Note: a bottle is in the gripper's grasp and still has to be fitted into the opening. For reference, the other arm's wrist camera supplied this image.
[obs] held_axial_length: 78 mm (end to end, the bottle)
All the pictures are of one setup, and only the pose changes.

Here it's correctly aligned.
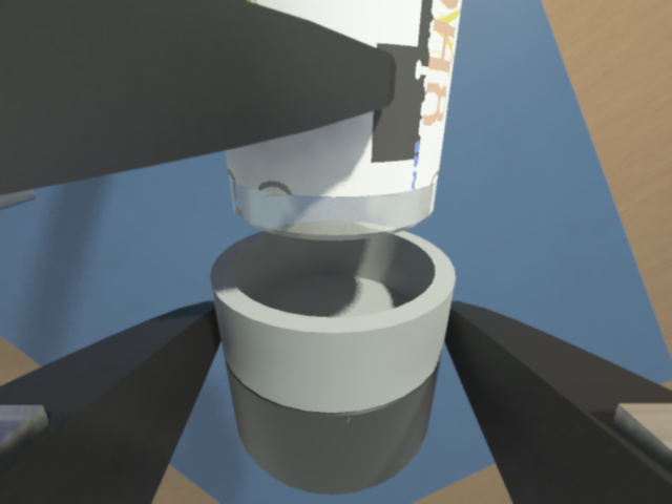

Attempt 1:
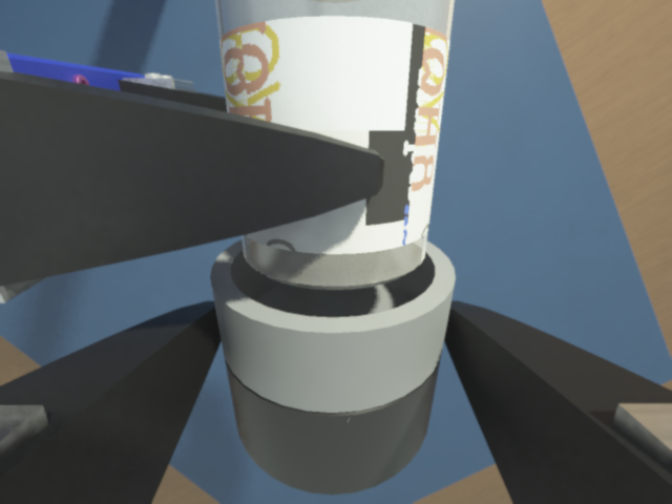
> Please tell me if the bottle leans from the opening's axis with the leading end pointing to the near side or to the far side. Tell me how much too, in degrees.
Near side, 3°

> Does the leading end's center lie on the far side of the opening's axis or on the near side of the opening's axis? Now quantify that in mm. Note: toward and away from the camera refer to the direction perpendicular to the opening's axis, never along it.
Far side, 2 mm

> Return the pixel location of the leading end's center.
(334,251)

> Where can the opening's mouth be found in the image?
(333,258)

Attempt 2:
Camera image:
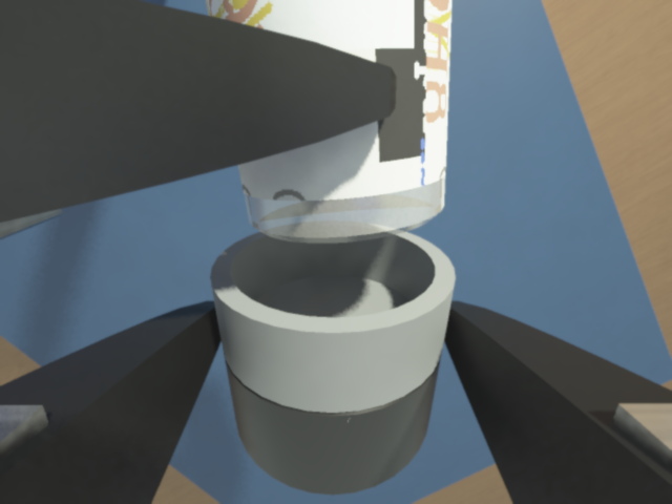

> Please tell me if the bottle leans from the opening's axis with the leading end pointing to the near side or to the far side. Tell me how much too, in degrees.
Near side, 3°

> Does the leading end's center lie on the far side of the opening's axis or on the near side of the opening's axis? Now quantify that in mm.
Far side, 1 mm

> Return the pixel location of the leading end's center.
(345,212)

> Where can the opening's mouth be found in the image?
(333,258)

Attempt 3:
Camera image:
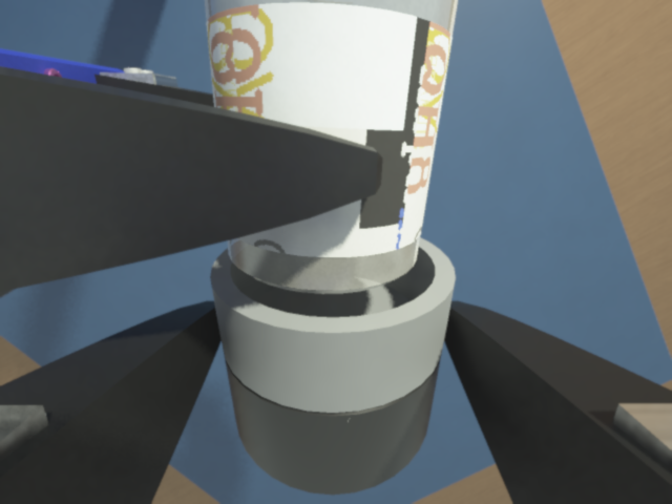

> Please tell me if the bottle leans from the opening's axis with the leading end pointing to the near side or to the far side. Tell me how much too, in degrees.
Near side, 1°

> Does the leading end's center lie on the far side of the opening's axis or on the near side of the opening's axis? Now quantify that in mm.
0 mm

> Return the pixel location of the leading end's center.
(323,250)

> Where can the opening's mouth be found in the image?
(333,258)

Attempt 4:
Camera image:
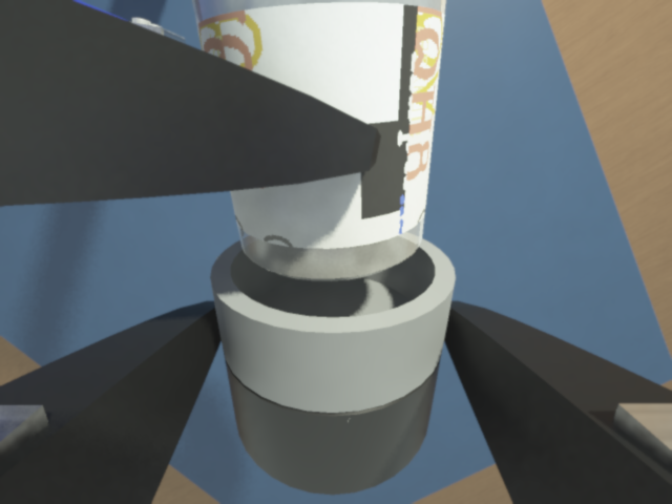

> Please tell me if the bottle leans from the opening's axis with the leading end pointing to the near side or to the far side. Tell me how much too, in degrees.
Far side, 4°

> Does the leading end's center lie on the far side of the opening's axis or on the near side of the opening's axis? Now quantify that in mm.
Far side, 5 mm

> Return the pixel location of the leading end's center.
(331,236)

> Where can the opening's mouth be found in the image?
(333,258)

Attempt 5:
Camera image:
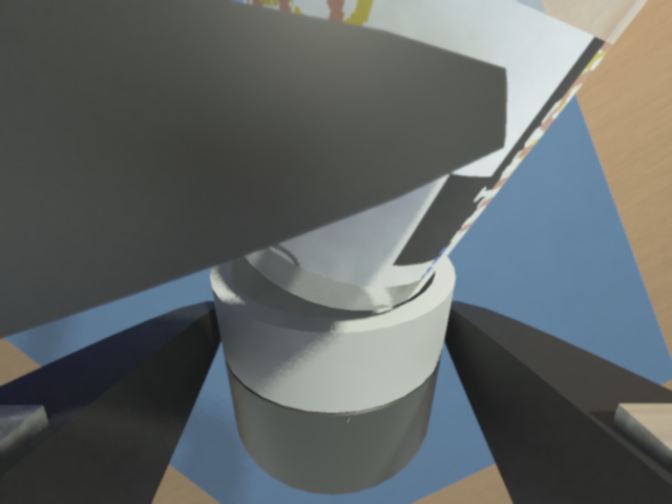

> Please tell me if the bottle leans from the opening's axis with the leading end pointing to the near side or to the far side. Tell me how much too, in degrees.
Far side, 21°

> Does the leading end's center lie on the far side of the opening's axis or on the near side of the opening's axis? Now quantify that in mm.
Near side, 8 mm

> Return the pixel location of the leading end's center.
(334,227)

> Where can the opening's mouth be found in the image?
(333,258)

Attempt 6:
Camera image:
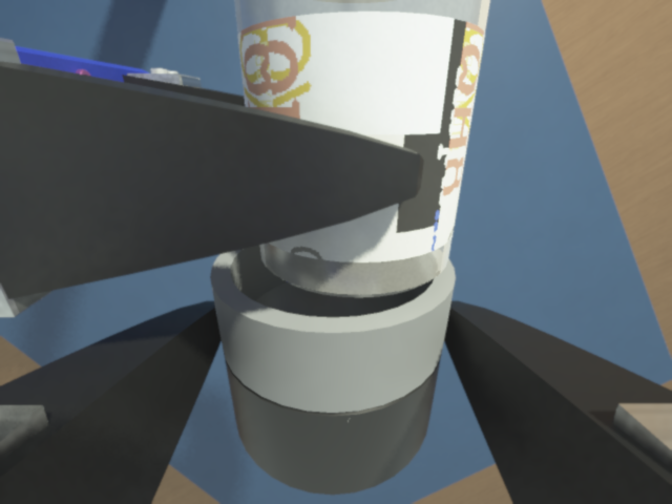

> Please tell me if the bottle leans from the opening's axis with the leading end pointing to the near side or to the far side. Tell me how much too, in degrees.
0°

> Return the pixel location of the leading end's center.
(353,252)

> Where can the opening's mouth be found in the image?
(333,258)
